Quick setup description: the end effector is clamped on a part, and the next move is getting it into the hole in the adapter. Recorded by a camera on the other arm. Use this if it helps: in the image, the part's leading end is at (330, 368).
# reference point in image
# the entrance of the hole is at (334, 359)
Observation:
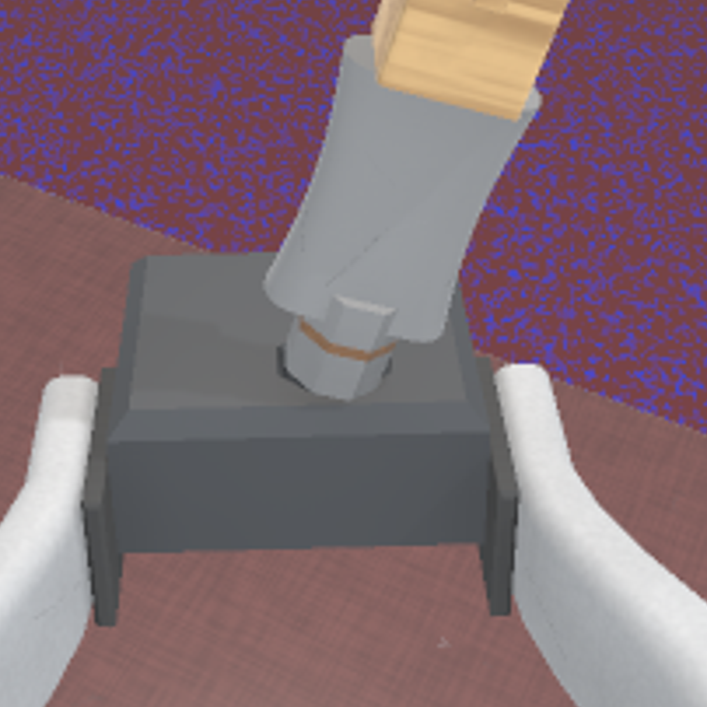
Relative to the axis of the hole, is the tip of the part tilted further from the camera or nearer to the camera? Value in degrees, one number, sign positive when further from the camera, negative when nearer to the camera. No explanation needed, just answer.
4
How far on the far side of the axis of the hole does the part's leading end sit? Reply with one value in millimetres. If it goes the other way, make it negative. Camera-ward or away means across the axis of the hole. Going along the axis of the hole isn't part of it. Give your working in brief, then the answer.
Tip at (330, 368), hole at (334, 359)
Gap along the axis ≈ 1.6 mm
Pushed straight in, it lands at (330, 381)
Its miss has a component of 21.6 px nearer to the camera
Scale that way ≈ 5.55 px/mm
Offset = 21.6 / 5.55 = 3.9 mm
Answer: -3.9
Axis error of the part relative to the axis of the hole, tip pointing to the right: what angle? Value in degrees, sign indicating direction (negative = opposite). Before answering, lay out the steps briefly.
Tip at (330, 368)
30 mm back along its center line: (426, 115)
If it were straight, that would be at (327, 94)
The difference has a component of 98.9 px to the right
At about 11.12 px/mm, that's 98.9 / 11.12 = 8.9 mm
Its rear end leans asin(8.9 / 30) = 17° that way, so its tip points to the left
Answer: -17
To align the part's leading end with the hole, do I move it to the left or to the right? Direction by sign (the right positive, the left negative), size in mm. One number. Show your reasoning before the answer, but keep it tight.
Tip at (330, 368), hole at (334, 359)
Gap along the axis ≈ 1.6 mm
Pushed straight in, it lands at (330, 381)
Its miss has a component of 3.9 px to the left
Scale that way ≈ 9.78 px/mm
Offset = 3.9 / 9.78 = 0.4 mm
Answer: 0.4
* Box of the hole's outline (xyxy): [280, 330, 388, 390]
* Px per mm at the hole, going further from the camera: 5.4
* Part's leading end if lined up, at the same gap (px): (333, 346)
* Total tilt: 18°
